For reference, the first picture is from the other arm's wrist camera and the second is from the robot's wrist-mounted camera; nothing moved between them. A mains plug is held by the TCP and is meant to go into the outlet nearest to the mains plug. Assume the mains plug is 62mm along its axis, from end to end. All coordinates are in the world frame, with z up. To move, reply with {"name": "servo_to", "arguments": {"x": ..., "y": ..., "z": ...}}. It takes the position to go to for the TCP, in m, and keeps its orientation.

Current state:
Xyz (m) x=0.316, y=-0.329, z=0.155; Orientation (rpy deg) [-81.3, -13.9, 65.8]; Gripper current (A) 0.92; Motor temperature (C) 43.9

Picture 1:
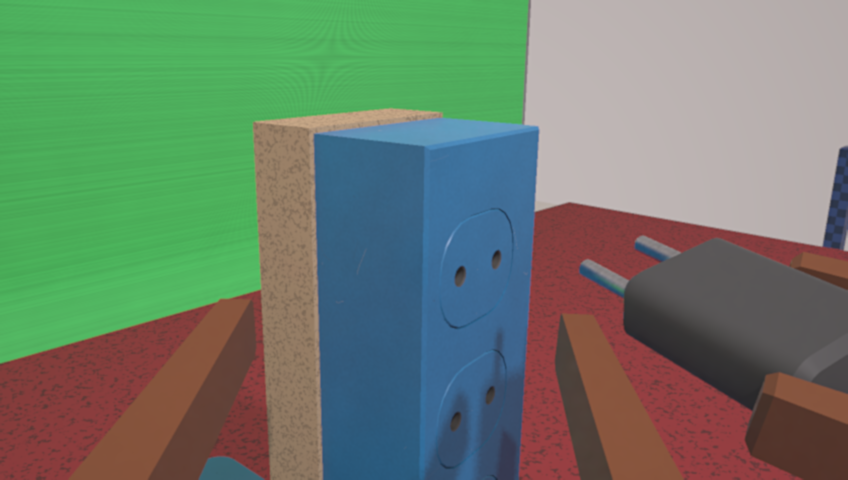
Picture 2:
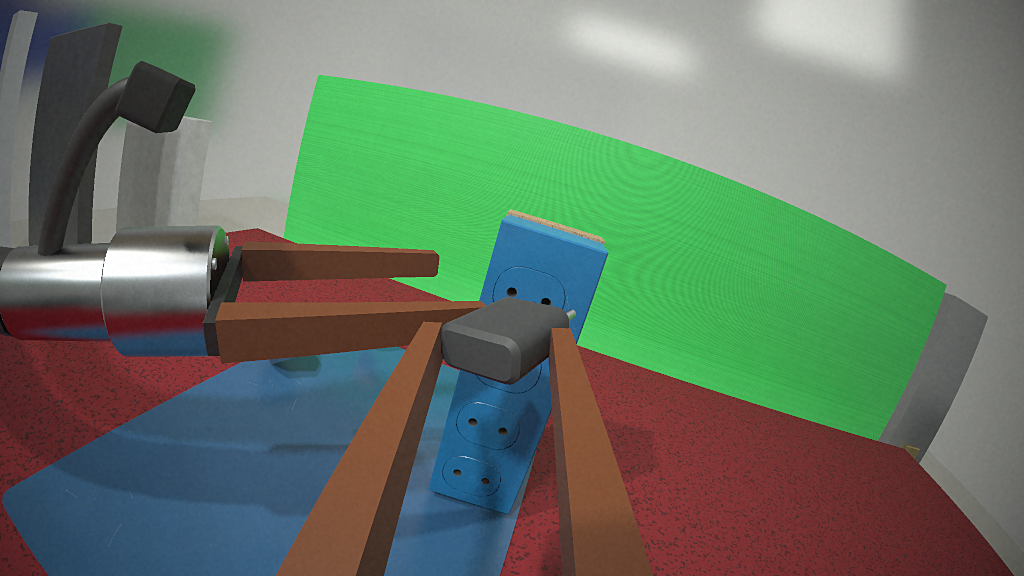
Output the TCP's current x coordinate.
0.316 m
